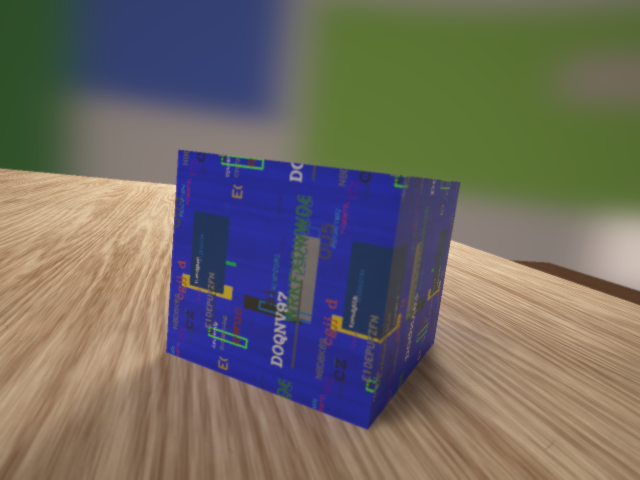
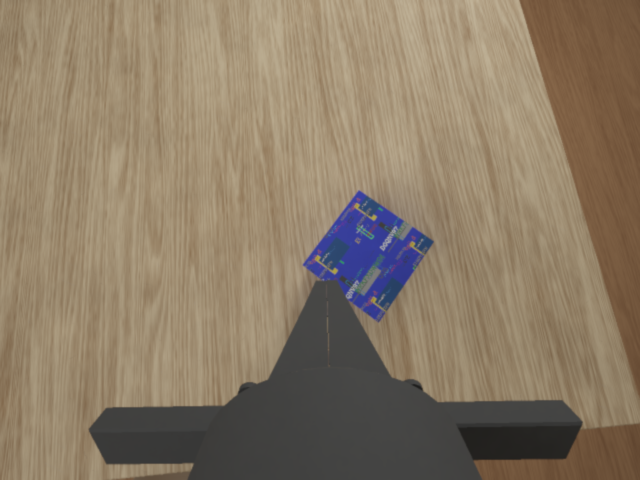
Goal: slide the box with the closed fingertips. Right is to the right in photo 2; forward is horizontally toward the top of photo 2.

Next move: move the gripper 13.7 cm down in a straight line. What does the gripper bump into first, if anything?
The box
